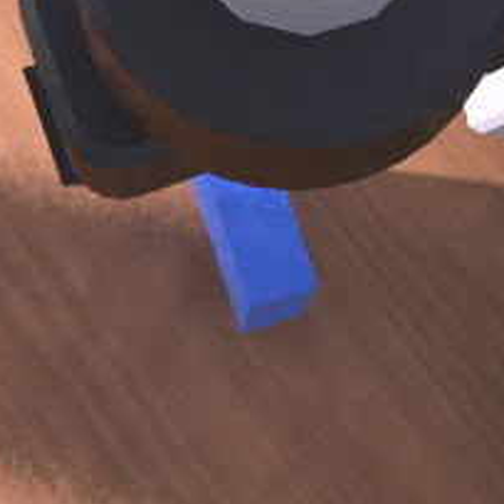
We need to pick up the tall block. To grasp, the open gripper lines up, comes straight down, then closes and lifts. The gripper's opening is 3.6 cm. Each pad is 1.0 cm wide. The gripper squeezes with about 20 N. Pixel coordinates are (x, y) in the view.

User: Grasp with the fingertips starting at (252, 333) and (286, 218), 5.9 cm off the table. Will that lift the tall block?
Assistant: No.
